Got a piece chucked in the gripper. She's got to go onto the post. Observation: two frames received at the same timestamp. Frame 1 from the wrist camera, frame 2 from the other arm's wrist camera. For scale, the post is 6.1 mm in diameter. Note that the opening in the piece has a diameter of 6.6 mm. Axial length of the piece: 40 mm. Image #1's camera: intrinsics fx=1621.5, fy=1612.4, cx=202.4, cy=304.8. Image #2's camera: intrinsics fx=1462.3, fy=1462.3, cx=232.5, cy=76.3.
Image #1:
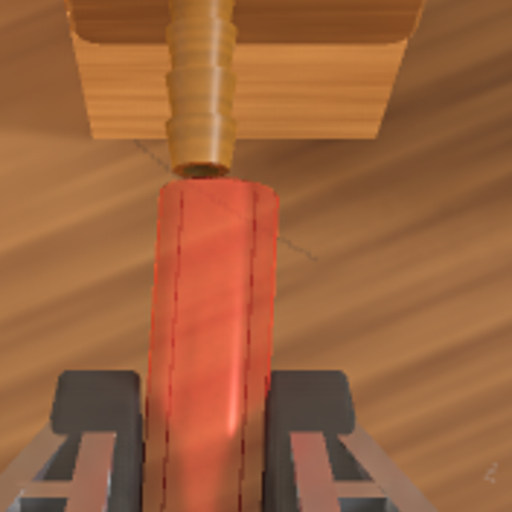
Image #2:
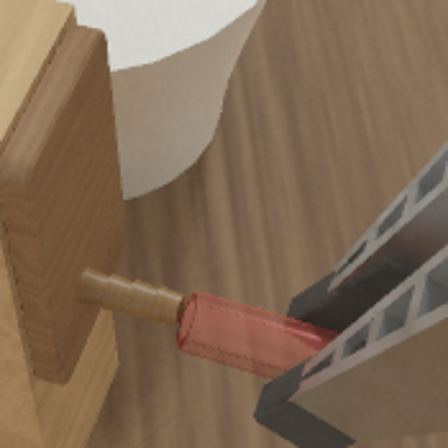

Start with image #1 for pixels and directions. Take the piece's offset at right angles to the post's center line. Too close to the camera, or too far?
Too far.

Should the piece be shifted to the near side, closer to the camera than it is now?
Yes

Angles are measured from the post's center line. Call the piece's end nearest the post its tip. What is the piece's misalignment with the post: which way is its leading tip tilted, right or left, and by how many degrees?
Right, 3 degrees

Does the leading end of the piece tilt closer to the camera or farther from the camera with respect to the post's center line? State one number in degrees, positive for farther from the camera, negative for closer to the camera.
0
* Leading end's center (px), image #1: (219, 193)
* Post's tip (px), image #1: (201, 170)
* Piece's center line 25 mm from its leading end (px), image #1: (202, 479)
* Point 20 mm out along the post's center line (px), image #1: (201, 405)
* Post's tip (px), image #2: (180, 309)
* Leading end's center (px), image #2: (187, 320)
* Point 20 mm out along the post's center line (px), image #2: (298, 338)
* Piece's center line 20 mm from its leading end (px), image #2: (301, 354)
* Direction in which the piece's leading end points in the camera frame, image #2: [-0.94, -0.24, 0.24]
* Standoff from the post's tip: 0.4 mm
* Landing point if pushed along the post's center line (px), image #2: (184, 319)
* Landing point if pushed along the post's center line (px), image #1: (219, 188)

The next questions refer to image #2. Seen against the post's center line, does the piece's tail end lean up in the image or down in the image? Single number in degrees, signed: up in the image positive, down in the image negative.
-3

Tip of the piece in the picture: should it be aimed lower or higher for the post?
lower
